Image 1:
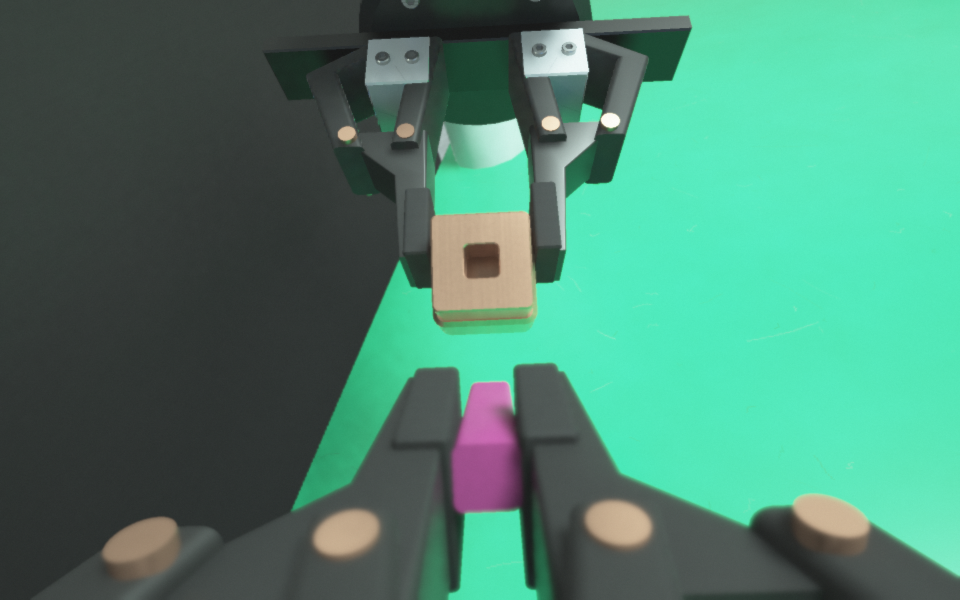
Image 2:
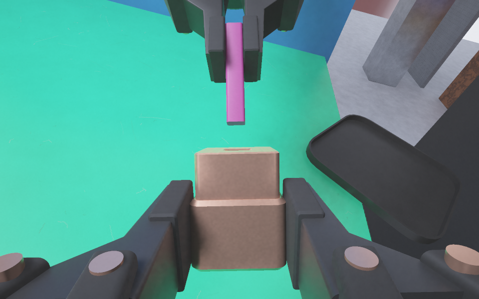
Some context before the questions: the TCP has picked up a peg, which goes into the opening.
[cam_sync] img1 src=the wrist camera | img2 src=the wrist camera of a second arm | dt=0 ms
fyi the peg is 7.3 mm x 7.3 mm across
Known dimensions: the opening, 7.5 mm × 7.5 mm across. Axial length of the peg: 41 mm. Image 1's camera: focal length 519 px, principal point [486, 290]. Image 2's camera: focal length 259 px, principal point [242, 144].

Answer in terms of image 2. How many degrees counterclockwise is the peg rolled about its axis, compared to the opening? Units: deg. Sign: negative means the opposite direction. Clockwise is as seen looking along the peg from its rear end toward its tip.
0.0

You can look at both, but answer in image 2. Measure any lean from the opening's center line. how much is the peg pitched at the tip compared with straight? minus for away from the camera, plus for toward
+10.6°

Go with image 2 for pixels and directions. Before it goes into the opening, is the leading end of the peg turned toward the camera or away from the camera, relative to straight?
toward

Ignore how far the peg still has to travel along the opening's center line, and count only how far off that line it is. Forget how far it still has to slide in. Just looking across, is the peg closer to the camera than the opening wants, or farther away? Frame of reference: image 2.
farther away

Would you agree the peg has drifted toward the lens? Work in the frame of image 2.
No

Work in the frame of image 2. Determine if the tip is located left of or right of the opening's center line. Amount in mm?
left, 0.3 mm
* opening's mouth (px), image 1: [481, 260]
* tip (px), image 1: [490, 401]
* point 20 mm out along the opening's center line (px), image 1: [476, 231]
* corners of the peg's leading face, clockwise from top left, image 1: [470, 382], [509, 380], [511, 420], [471, 421]
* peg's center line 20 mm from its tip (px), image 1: [489, 428]
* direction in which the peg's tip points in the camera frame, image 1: [0.02, 0.01, 1.00]
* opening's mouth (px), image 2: [237, 149]
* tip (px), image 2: [236, 123]
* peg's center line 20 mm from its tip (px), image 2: [235, 75]
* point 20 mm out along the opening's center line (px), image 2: [236, 79]
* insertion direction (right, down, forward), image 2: [0.02, 1.00, 0.05]
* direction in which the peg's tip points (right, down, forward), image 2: [0.02, 0.99, -0.13]
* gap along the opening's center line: 8.4 mm
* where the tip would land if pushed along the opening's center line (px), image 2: [236, 144]
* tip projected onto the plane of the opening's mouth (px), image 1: [491, 400]

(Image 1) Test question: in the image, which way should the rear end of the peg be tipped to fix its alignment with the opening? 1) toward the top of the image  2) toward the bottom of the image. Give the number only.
1

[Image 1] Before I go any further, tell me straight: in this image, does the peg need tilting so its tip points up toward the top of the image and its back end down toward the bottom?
No
